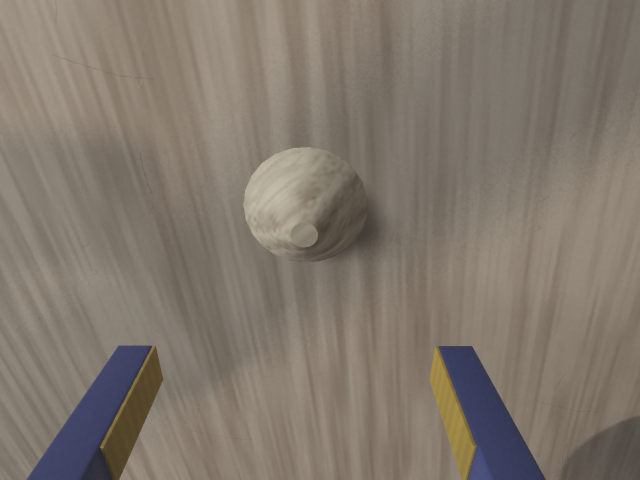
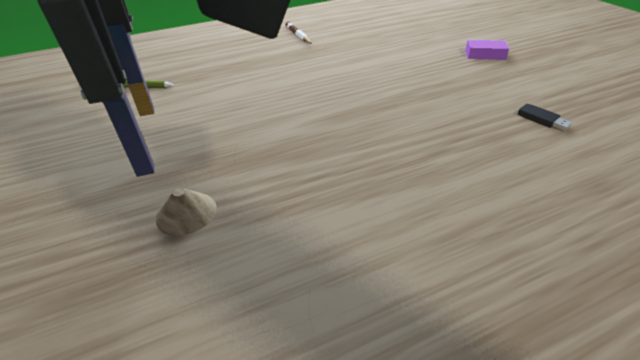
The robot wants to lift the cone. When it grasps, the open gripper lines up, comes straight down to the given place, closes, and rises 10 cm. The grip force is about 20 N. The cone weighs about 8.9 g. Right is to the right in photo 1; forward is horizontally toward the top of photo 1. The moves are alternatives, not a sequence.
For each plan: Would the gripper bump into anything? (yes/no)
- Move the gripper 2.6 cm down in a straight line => no
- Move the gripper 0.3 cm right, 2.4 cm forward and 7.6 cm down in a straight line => yes
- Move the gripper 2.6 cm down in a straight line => no
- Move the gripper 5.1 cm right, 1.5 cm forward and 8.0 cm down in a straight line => yes
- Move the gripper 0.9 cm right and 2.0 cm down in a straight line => no
